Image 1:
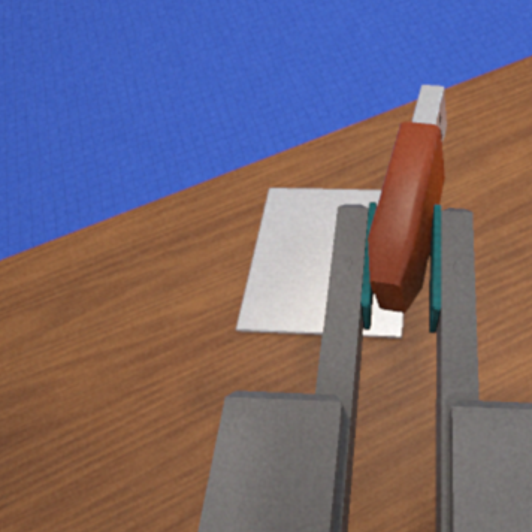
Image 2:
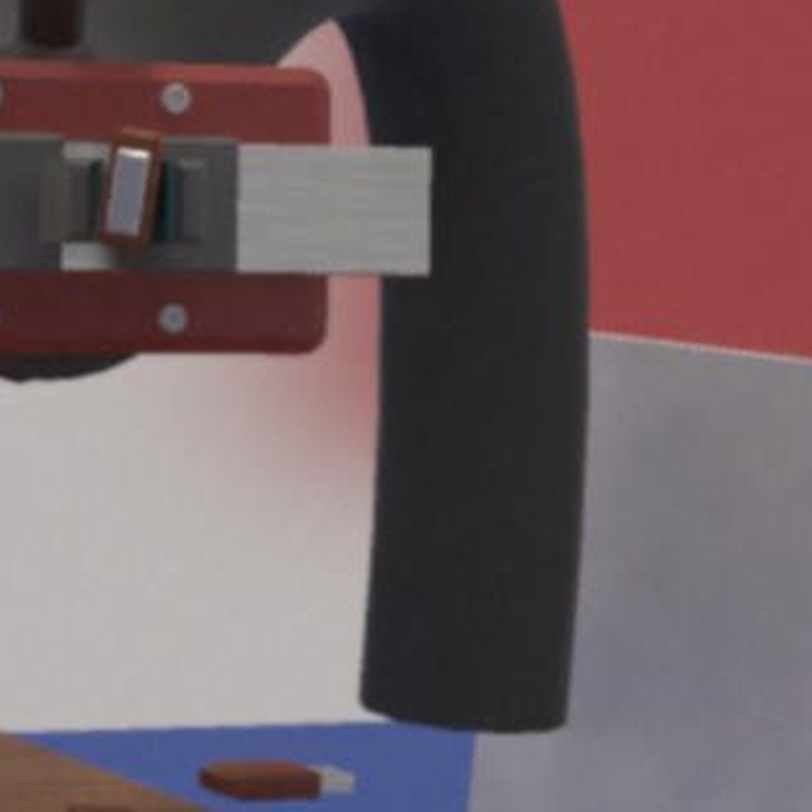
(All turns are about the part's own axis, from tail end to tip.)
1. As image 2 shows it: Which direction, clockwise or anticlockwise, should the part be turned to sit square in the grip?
anticlockwise
